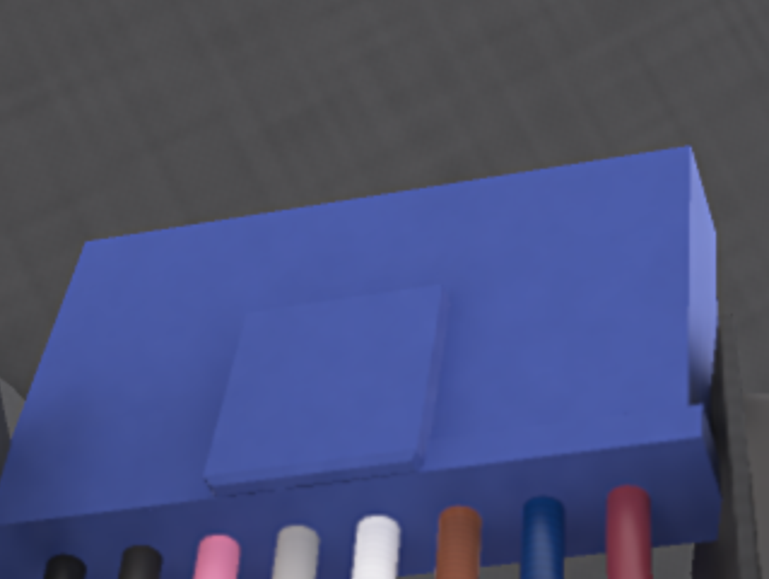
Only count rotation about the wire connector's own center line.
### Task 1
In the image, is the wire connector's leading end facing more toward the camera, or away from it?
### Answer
Away
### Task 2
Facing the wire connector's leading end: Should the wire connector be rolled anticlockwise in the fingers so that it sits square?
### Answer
Yes
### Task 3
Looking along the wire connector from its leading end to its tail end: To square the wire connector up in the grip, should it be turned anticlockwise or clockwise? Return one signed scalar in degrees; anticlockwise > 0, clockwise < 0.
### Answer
+16.1
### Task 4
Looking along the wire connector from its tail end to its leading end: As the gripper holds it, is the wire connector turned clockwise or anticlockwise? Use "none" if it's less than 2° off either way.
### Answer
Anticlockwise
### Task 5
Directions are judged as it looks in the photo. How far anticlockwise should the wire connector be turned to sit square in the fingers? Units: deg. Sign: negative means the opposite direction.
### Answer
-16.1
